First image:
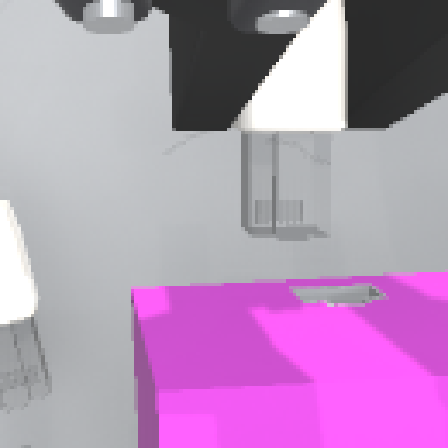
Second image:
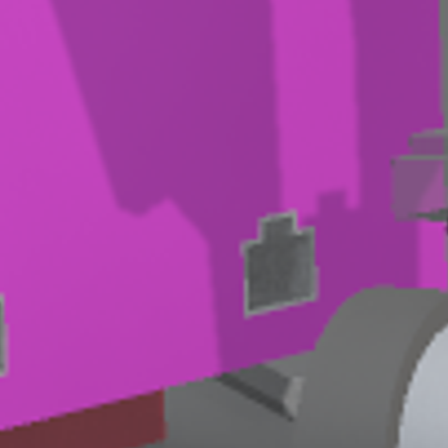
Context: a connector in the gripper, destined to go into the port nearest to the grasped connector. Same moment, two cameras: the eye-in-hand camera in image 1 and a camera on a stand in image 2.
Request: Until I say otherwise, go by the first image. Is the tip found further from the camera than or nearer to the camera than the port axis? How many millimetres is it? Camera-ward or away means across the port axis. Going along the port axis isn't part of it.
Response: Nearer, 11.4 mm
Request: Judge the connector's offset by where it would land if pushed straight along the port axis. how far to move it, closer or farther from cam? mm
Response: farther, 11.4 mm
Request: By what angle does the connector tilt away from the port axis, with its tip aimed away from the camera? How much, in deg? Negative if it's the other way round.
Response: +0.6
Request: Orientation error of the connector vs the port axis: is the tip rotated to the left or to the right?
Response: Left
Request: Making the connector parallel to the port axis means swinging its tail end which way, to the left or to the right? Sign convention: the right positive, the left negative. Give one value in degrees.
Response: -2.8
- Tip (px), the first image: [284, 231]
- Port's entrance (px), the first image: [338, 293]
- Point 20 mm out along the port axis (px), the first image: [333, 166]
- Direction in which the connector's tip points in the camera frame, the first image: [0.00, 1.00, 0.05]
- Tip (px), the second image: [423, 182]
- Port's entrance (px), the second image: [279, 271]
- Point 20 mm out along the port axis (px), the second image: [432, 282]
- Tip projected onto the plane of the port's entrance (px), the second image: [332, 177]
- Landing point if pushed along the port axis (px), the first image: [288, 314]
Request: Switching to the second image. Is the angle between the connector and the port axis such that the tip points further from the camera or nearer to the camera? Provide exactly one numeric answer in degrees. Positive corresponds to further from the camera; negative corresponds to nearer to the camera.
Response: +2.7
